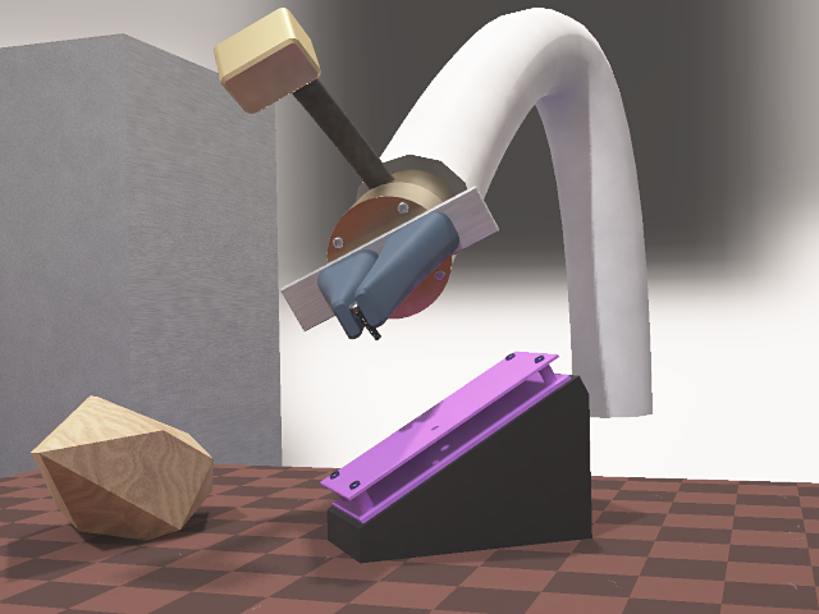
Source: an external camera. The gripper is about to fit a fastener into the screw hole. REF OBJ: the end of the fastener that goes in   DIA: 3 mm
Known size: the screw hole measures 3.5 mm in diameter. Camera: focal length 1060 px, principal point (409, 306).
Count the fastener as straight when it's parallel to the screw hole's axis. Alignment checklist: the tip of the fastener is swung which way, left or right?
right

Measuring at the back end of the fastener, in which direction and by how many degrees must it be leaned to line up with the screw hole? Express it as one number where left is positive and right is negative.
-7°

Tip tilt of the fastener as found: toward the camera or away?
As found, the tip is tilted 9° away from the camera.

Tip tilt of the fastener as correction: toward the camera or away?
As correction, the tip should be tilted 9° toward the camera.

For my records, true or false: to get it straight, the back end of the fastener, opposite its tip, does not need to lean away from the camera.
False

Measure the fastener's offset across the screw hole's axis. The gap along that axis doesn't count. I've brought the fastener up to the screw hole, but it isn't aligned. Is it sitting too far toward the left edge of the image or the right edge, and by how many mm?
The left edge, 1.7 mm

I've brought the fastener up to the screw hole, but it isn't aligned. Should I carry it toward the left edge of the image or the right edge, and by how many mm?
The right edge, 1.7 mm
